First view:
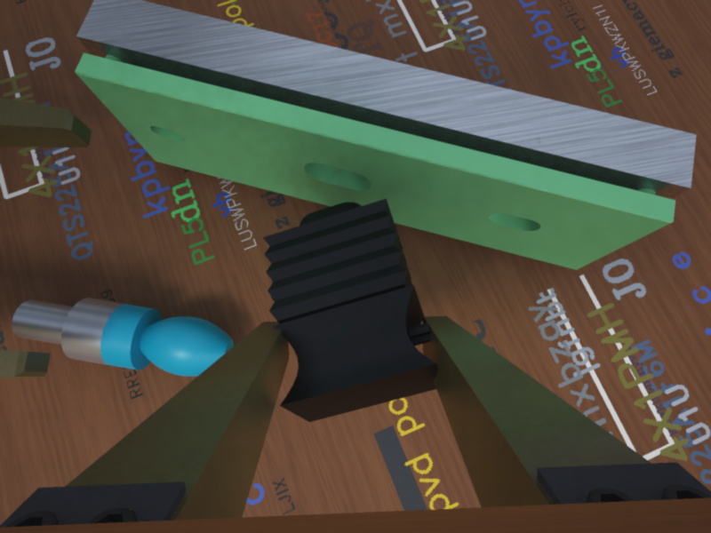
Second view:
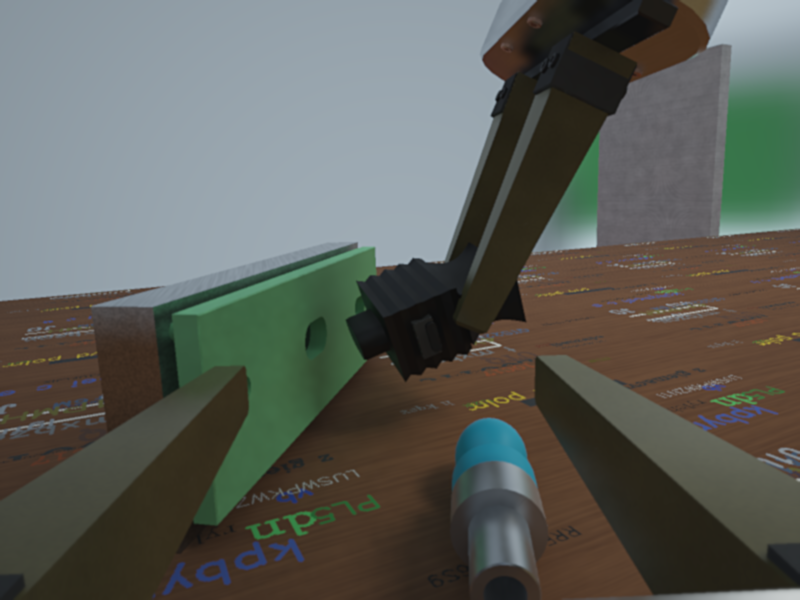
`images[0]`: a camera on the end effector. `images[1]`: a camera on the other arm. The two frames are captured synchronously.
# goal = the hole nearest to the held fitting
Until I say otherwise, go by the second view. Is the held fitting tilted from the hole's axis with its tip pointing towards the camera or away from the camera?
Towards
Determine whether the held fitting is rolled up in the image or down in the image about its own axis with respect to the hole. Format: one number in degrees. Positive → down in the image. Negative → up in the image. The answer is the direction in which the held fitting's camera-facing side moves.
16.2
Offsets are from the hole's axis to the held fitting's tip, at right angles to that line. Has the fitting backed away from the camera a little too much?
Yes
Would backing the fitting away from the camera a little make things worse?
Yes
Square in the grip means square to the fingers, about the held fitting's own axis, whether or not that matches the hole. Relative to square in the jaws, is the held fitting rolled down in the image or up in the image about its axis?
Down
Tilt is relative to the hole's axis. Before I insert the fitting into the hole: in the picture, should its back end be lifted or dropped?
Dropped
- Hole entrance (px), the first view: (338, 177)
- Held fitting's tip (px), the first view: (332, 218)
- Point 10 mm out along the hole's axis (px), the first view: (330, 203)
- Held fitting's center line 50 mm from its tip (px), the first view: (359, 356)
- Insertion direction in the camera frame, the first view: [0.26, -0.94, 0.23]
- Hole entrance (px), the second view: (316, 337)
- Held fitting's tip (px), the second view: (354, 339)
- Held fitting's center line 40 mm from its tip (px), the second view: (448, 299)
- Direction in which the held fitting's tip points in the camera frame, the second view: [-0.91, 0.38, -0.17]
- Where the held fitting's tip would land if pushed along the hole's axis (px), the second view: (318, 338)
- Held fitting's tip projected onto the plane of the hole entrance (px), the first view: (343, 180)
